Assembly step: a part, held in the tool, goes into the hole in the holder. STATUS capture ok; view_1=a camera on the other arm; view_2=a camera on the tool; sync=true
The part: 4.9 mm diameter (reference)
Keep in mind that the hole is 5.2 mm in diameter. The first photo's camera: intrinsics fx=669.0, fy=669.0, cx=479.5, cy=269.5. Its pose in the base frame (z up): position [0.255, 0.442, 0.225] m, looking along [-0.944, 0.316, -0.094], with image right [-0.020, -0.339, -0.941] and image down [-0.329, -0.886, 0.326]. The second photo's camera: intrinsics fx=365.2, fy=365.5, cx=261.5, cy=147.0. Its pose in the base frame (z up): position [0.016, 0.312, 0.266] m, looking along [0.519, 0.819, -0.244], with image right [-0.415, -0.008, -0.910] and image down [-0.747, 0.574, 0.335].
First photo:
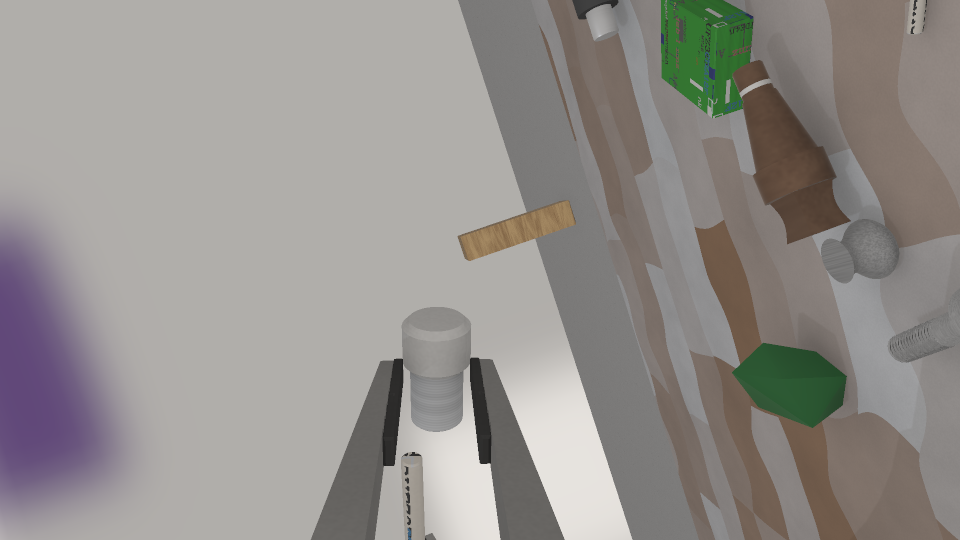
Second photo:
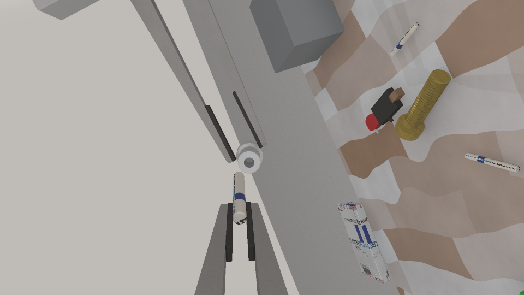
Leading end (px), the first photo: (411,458)
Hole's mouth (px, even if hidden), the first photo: (437,417)
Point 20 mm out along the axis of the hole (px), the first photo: (437,491)
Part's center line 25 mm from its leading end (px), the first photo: (414,536)
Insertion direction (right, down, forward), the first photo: [0.02, -0.93, -0.38]
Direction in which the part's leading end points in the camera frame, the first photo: [0.01, -0.89, -0.45]
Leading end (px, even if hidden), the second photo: (238,176)
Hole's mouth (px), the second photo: (249,162)
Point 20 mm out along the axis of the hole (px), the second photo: (248,173)
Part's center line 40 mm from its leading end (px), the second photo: (239,213)
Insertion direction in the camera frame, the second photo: [-0.02, -0.19, 0.98]
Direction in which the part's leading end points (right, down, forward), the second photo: [-0.07, -0.26, 0.96]
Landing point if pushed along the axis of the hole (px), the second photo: (239,169)
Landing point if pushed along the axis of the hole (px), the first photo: (410,414)
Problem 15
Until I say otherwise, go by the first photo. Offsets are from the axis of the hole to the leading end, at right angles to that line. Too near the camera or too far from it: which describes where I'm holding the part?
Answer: Too far from it.
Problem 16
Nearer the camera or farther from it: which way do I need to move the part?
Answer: Nearer the camera.
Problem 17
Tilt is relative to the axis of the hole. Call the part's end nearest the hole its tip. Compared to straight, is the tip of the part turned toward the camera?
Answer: Yes
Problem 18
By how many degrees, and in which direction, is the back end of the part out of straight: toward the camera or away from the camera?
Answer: 5°, away from the camera
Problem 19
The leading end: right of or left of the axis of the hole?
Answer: Left
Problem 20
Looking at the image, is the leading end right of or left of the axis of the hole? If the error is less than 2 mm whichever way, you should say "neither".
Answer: Left
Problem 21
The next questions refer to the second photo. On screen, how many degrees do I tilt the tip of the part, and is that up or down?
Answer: 4°, down
